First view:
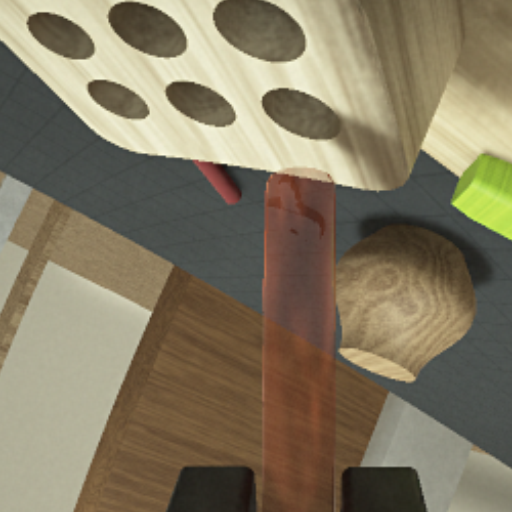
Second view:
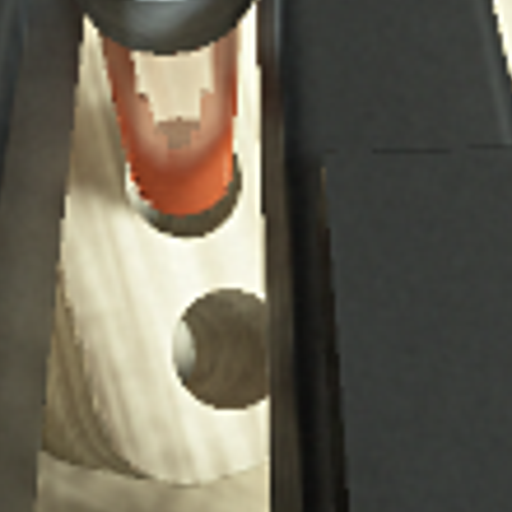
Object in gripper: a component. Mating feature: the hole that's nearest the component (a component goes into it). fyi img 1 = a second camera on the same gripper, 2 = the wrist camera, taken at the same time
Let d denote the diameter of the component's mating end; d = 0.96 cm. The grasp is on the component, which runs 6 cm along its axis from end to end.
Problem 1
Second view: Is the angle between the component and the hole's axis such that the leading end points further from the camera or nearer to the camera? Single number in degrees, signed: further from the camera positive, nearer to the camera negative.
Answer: 18
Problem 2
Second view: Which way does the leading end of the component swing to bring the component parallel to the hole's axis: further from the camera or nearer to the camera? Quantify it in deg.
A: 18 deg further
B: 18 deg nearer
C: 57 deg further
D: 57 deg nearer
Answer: B
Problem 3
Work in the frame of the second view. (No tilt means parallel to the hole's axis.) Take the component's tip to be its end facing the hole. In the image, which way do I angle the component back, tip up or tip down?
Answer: Tip up
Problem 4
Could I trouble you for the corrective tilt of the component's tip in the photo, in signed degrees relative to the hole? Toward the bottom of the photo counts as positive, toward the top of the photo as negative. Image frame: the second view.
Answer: -13°
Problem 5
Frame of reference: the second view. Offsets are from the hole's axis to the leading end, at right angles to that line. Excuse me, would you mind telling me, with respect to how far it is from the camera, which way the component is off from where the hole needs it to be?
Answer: Too near the camera
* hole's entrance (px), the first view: [300, 115]
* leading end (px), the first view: [300, 179]
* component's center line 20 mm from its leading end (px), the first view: [299, 318]
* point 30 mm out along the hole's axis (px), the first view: [216, 291]
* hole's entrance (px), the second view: [184, 177]
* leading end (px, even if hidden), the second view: [180, 168]
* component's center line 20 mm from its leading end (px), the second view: [176, 109]
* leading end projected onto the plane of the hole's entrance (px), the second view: [143, 183]
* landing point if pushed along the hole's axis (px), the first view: [329, 120]
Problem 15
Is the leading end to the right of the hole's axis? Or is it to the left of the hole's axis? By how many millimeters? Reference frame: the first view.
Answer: 4 mm right
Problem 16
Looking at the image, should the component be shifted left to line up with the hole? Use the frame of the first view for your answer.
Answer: Yes
